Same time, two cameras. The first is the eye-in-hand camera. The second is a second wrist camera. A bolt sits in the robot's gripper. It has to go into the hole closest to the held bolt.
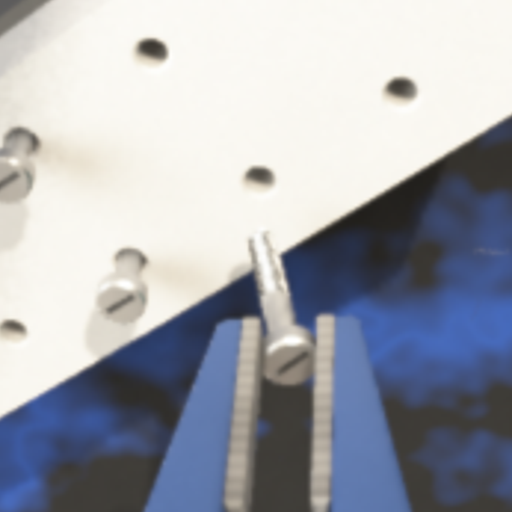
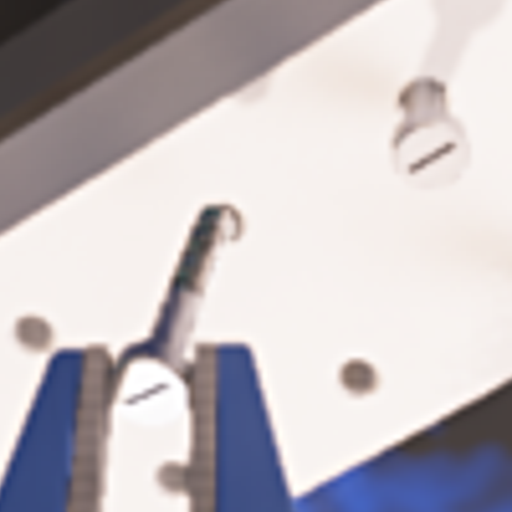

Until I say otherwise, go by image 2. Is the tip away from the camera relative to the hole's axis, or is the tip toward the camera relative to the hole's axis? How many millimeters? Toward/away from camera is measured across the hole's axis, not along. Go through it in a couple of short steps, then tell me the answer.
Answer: Image 2: tip at (215, 218), hole at (220, 223)
Image 1: tip at (260, 240), hole at (260, 182)
Let g be the gap along the axis, d the offset away from image 2's camera, and s the offset to the right in image 2
s ≈ -0.4 mm
In image 2 it looks -0.3 mm out along the axis: 0.55 g + 0.83 d = -0.3
In image 1 it looks 6.2 mm out along the axis: 0.52 g - 0.85 d + 0.09 s = 6.2
Solving: g = 5.5 mm, d = -4.0 mm
Answer: Toward, 4.0 mm

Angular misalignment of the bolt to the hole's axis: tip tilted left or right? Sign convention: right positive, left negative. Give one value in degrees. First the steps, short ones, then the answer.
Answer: Tip at (215, 218)
20 mm back along its center line: (151, 381)
If it were straight, that would be at (210, 385)
The difference has a component of 59.0 px left
At about 15.29 px/mm, that's 59.0 / 15.29 = 3.9 mm
Its tail end leans asin(3.9 / 20) = 11° that way, so its tip points right
Answer: +11
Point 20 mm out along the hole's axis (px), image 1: (247, 289)
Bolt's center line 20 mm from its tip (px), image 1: (289, 354)
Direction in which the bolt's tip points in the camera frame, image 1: [-0.26, -0.39, 0.88]
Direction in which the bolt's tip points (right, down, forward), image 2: [0.12, -0.39, 0.91]
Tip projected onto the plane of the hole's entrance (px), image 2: (216, 179)
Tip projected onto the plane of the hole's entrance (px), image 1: (263, 213)

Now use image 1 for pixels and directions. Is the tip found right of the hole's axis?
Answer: Yes

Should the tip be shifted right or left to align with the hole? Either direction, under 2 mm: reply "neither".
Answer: neither

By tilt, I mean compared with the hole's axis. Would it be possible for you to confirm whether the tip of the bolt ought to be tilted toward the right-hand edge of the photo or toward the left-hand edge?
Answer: It ought to be tilted toward the right-hand edge.

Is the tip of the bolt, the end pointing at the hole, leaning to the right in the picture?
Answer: No
